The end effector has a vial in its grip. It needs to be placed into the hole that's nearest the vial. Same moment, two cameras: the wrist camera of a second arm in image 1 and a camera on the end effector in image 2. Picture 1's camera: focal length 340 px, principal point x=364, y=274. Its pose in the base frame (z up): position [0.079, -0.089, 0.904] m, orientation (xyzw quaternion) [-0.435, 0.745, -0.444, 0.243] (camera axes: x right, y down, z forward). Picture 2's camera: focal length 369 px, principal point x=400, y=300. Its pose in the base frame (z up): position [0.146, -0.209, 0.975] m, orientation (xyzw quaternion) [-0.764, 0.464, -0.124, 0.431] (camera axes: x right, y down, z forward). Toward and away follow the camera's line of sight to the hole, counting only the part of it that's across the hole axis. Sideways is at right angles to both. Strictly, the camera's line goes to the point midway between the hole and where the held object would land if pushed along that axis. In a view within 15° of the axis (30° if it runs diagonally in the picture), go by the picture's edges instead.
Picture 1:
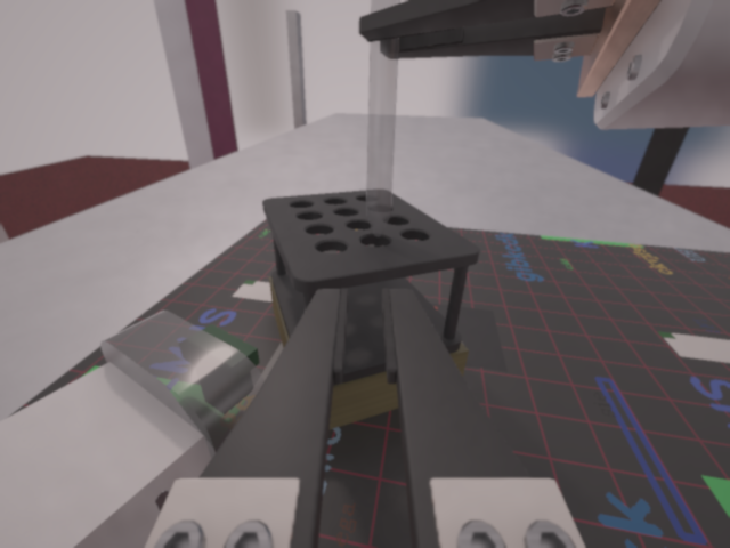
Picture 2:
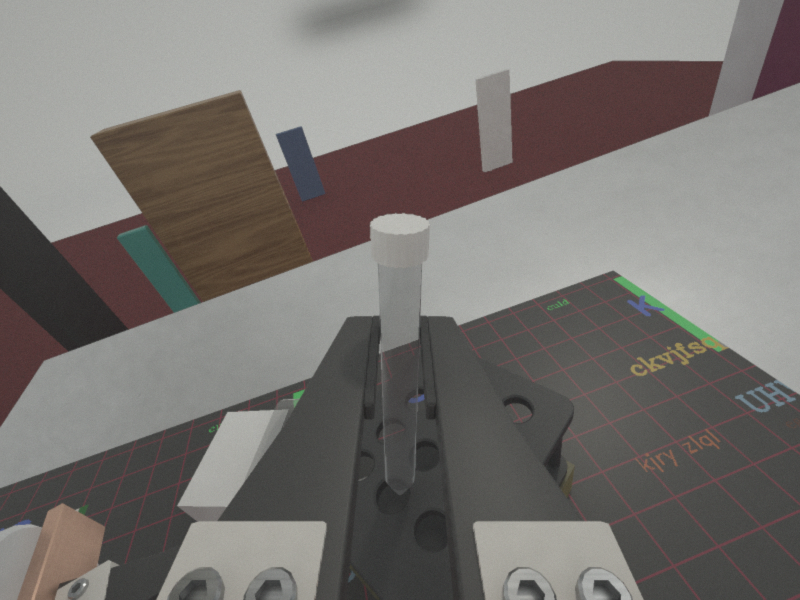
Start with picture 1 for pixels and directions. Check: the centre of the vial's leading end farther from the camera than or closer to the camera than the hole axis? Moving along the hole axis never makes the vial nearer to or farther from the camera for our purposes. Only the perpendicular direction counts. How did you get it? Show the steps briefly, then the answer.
Picture 1: tip at x=377, y=236, hole at x=375, y=239
Picture 2: tip at x=400, y=491, hole at x=391, y=494
Let g be the gap along the axis, d the offset away from picture 1's camera, and s the offset to the right in picture 1
s ≈ 0.8 mm
In picture 1 it looks 1.5 mm out along the axis: 0.92 g + 0.4 d = 1.5
In picture 2 it looks 2.8 mm across the axis (right is positive): 1.0 d - 0.06 s = 2.8
Solving: g = 0.4 mm, d = 2.8 mm
Answer: Farther

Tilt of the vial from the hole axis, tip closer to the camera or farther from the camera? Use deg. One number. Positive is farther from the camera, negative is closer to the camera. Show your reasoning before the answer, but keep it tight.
If it were straight, the vial would be seen about 67° from end-on
It's seen about 81° from end-on
Its top leans 81 - 67 = 14° farther from the camera, so its tip points closer to the camera
Answer: -14

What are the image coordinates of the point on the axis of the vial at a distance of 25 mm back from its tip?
x=380, y=167

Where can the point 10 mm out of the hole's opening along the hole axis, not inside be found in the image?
x=376, y=214

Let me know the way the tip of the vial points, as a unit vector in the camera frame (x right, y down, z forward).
[-0.02, 0.96, 0.27]

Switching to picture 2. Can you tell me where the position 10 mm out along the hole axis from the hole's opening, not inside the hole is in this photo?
x=384, y=479

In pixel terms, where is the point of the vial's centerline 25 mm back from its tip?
x=400, y=442

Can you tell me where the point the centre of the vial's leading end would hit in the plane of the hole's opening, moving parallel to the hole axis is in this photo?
x=400, y=492

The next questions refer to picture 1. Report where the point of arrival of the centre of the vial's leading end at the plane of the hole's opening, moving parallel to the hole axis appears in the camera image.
x=377, y=237

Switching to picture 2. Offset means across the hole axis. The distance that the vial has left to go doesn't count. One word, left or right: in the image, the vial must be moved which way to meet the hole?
left

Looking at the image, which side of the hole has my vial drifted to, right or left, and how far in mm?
Right, 2.8 mm
